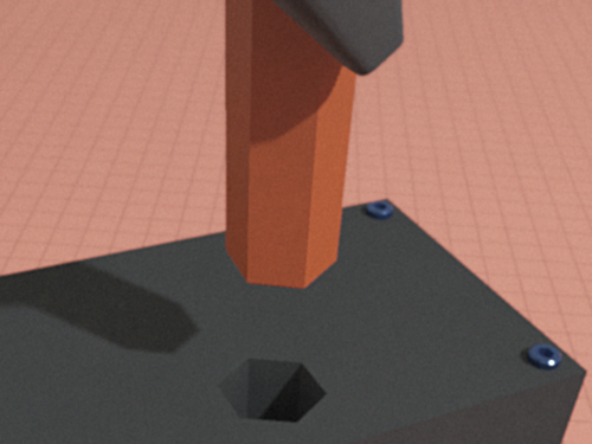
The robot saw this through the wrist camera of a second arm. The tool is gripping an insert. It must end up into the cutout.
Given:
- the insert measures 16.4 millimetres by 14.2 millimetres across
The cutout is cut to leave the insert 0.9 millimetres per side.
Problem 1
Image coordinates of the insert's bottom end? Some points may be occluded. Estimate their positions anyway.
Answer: (280,259)
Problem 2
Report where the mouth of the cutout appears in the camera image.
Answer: (271,389)
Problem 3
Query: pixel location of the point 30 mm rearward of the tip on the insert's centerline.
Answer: (290,61)
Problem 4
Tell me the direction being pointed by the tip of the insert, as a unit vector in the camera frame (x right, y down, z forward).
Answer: [-0.03, 0.65, 0.76]
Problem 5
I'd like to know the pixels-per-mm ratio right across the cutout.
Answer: 6.0
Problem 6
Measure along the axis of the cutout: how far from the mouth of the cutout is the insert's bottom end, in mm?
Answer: 24.8 mm
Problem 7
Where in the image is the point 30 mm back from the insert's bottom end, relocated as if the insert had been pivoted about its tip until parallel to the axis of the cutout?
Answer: (293,50)
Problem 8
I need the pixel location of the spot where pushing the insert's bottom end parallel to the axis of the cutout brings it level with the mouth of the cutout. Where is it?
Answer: (272,389)
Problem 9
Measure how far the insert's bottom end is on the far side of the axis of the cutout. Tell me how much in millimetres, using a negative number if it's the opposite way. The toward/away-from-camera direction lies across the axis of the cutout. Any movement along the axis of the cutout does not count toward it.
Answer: 0.1
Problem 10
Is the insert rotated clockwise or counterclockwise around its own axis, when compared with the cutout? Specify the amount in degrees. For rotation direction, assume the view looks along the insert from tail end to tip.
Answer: clockwise, 2 degrees
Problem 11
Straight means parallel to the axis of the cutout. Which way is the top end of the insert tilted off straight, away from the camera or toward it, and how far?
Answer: Toward the camera, 6 degrees
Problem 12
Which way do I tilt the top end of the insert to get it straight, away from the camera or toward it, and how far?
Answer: Away from the camera, 6 degrees
